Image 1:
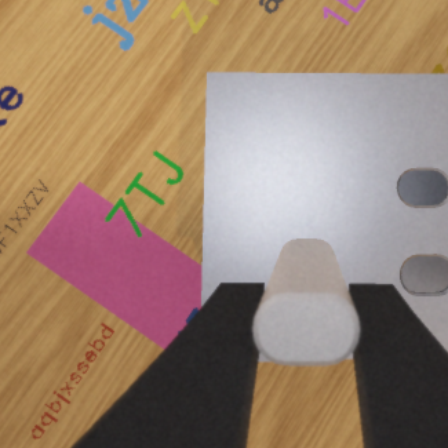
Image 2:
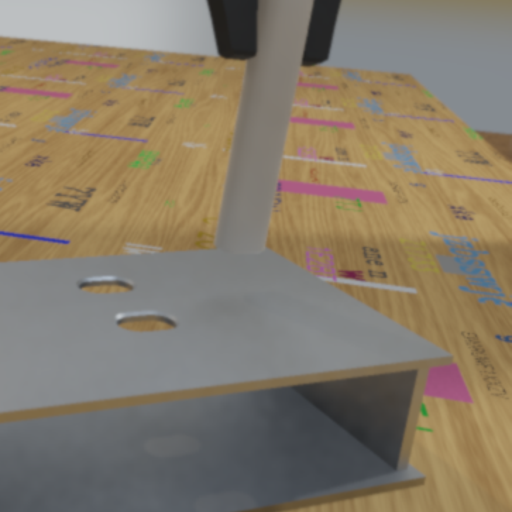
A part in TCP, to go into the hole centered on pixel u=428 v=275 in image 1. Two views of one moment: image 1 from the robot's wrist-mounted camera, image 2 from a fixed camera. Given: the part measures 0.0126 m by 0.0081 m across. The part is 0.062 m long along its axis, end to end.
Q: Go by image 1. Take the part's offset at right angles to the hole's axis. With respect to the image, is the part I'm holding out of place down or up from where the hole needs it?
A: up
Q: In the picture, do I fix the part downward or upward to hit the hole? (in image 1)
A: Fix it downward in the picture.
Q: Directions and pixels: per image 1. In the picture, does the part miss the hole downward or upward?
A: It misses upward in the picture.
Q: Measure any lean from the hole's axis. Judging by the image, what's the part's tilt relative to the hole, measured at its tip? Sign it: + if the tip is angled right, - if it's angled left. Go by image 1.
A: 3°
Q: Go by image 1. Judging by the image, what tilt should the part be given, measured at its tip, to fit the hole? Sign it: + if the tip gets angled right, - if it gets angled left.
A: -3°
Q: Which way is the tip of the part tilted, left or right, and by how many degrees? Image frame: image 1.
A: Right, 3 degrees
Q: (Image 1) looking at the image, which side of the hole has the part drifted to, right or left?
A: left
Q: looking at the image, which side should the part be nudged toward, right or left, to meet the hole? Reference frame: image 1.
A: right
